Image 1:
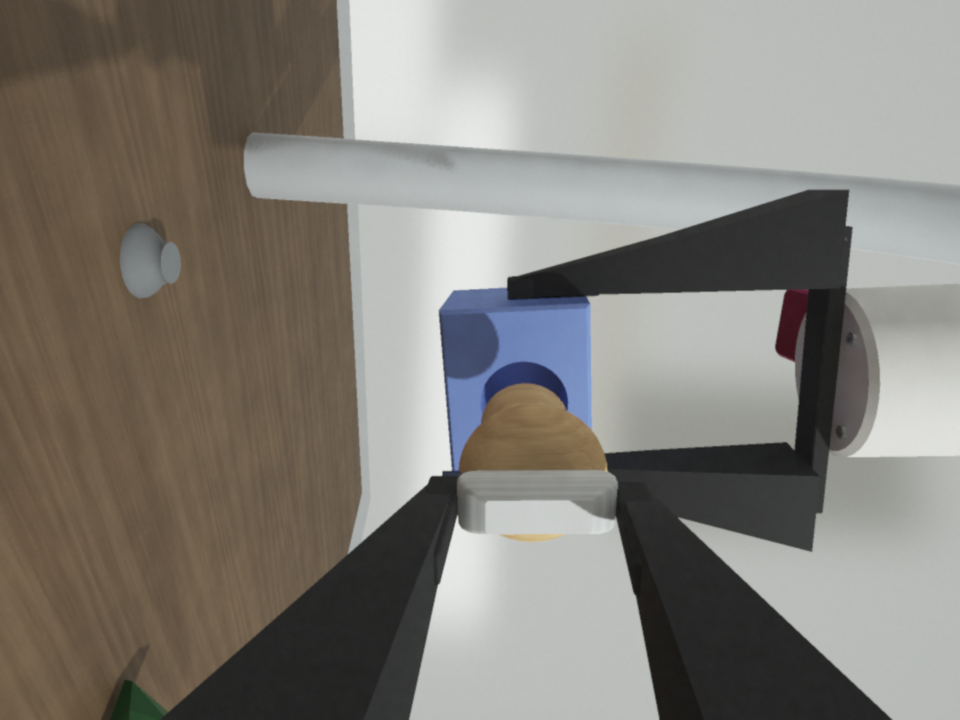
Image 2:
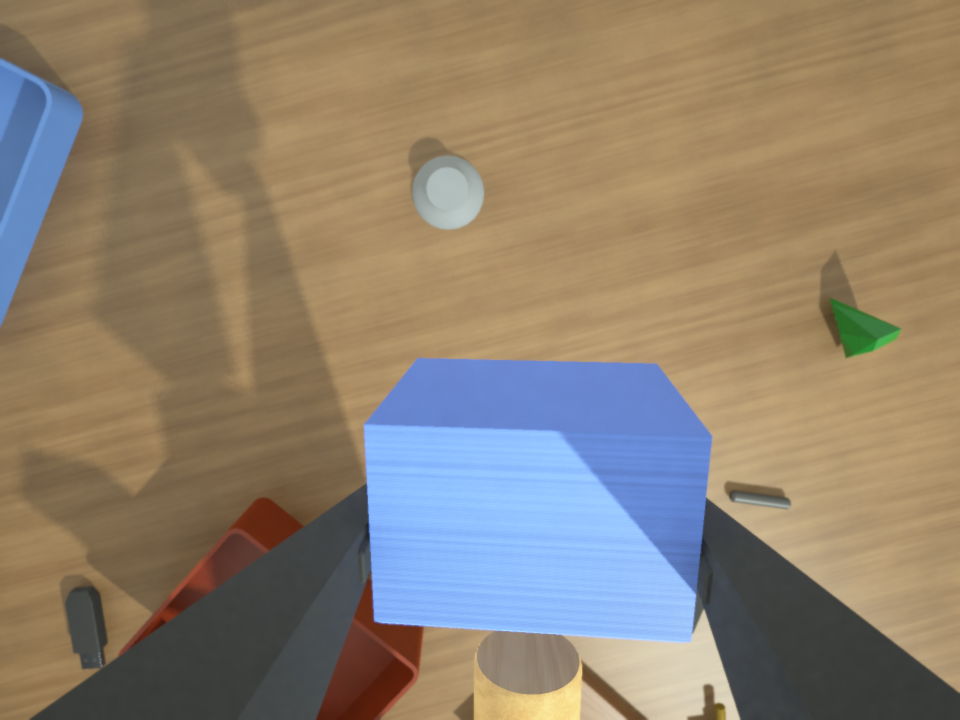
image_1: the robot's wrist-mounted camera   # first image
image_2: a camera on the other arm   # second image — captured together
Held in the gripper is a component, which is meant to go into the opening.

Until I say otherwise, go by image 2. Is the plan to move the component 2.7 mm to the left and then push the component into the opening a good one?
No. That move goes the wrong way. Tilt the component's tail end 3.5 degrees away from the viewer, pivoting on its tip. Shift the component 2.7 mm to the right. Then push it straight in.
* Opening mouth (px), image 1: [524, 403]
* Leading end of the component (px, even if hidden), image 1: [524, 423]
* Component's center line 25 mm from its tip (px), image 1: [529, 456]
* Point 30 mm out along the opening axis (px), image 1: [523, 436]
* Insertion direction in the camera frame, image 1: [0.08, -0.27, 0.96]
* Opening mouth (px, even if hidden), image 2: [540, 569]
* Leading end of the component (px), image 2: [527, 656]
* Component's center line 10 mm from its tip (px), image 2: [527, 689]
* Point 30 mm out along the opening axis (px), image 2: [537, 669]
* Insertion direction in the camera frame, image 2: [0.00, -0.97, -0.25]
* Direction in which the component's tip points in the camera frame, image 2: [0.00, -0.98, -0.19]
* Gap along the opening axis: 26.0 mm
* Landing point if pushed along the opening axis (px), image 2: [529, 569]
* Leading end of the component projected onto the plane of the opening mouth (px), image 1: [524, 396]
